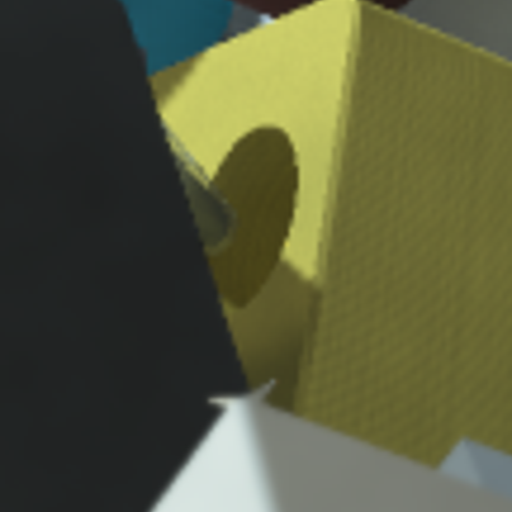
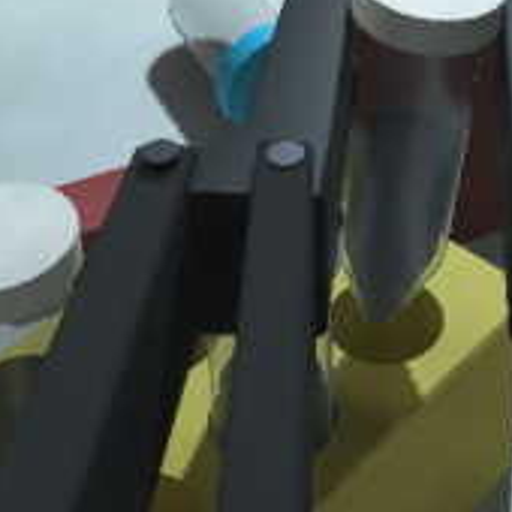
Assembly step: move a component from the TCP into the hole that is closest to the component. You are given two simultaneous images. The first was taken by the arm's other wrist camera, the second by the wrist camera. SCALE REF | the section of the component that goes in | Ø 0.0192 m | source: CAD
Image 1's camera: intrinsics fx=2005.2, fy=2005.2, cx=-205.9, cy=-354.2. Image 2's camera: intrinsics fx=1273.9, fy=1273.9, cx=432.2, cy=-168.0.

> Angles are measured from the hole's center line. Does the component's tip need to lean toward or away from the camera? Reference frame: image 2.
It needs to lean toward the camera.

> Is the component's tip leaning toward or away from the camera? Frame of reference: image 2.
It's leaning away from the camera.

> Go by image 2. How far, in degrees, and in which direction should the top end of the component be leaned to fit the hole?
6° to the left

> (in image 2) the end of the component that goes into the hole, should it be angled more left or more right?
right

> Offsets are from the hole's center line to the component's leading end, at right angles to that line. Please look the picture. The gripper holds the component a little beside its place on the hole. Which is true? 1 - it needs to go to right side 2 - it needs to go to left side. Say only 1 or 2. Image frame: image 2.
1

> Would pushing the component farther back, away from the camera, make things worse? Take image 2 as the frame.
No
